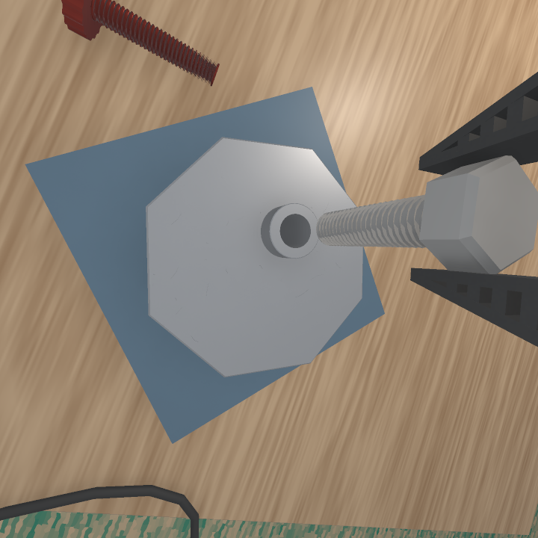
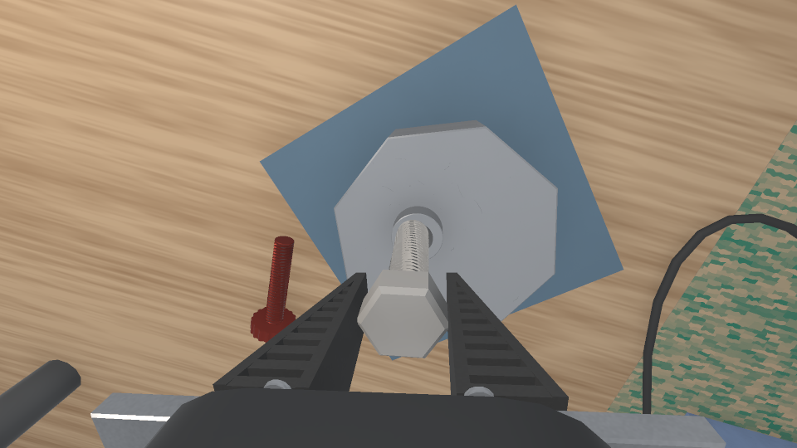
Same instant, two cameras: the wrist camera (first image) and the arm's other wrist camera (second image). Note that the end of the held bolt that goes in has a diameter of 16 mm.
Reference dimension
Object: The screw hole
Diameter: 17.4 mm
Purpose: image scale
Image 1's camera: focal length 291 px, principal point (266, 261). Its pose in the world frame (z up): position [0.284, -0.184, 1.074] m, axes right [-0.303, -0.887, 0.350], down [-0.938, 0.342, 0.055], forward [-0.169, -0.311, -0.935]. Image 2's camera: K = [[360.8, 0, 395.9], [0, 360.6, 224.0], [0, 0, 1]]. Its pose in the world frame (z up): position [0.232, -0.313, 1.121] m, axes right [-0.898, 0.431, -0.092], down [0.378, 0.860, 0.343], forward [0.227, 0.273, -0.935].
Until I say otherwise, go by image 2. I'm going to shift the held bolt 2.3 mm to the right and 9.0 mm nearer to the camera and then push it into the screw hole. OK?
No. That move goes the wrong way. Move the held bolt 2.3 mm to the right and 9.0 mm further from the camera. Then push it straight in.
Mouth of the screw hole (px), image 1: (295, 231)
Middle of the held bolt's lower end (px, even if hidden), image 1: (330, 229)
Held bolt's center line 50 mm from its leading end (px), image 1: (421, 221)
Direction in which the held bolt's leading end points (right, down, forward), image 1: [-0.34, -0.06, 0.94]
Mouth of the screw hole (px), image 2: (416, 238)
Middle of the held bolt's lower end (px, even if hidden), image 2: (412, 234)
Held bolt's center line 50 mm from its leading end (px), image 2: (406, 286)
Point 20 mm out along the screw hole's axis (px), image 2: (415, 253)
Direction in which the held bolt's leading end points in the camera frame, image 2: [0.09, -0.35, 0.93]
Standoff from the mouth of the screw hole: 17.2 mm
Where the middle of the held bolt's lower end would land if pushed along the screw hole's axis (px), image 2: (414, 222)
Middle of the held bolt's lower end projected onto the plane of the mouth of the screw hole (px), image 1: (311, 230)
